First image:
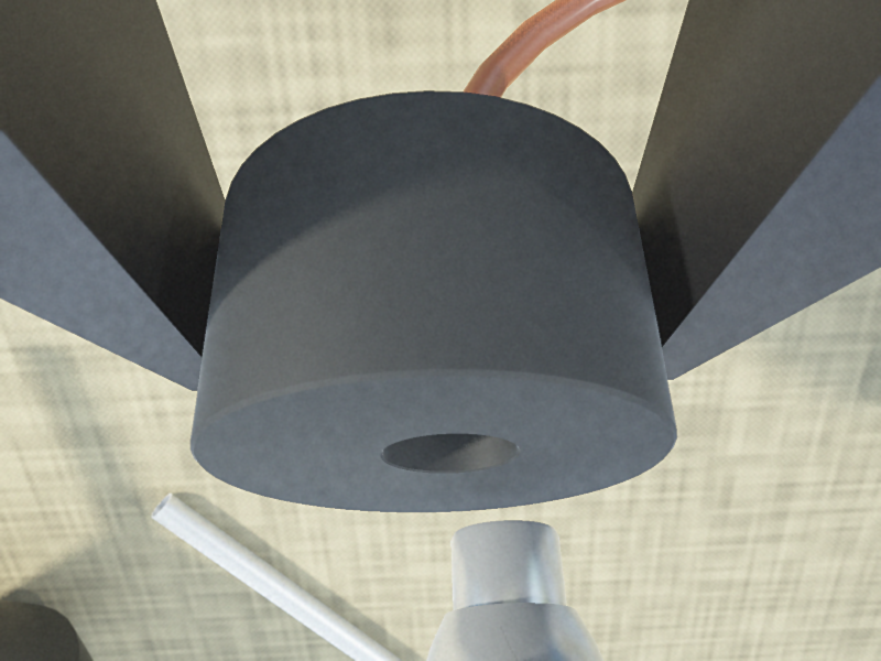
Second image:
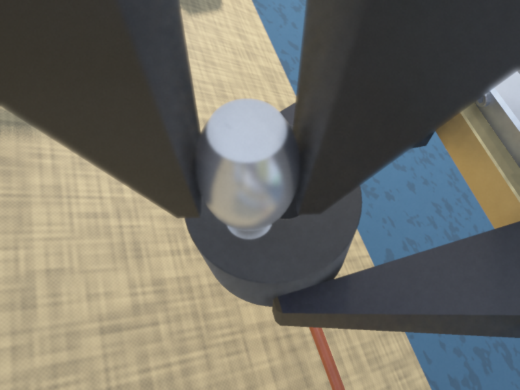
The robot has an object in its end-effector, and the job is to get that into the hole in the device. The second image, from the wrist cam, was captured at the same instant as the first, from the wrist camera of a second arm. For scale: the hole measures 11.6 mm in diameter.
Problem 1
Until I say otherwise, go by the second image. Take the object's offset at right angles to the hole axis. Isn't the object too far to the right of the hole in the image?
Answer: No

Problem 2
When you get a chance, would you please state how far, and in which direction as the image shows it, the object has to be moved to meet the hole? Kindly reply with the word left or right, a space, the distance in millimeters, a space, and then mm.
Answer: right 8.6 mm

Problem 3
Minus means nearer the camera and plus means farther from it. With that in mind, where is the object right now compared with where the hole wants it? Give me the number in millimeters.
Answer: -6.8 mm

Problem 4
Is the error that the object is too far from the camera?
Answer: No

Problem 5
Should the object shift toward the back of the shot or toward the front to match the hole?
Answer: Toward the back

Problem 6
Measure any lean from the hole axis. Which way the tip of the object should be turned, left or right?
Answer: It should be turned to the right.

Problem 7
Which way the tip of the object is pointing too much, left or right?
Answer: It points too much to the left.
